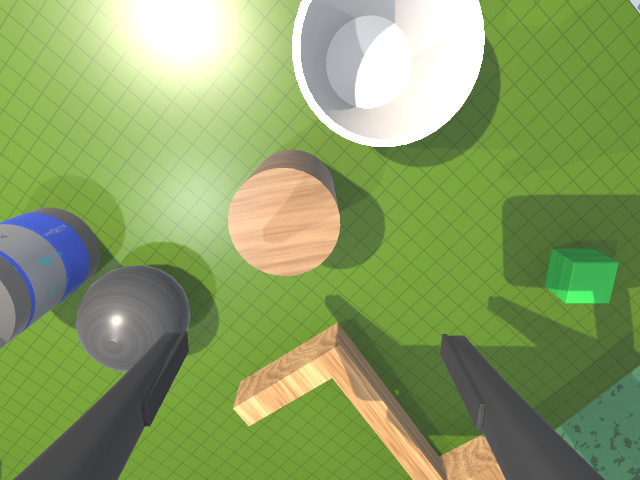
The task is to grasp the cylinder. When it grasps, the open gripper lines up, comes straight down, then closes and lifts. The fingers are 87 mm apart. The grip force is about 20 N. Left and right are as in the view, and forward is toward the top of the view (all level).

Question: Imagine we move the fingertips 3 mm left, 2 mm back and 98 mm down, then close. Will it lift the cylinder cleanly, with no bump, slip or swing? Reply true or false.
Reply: false

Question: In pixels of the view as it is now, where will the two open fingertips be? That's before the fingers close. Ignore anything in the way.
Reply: (233, 251) and (388, 253)
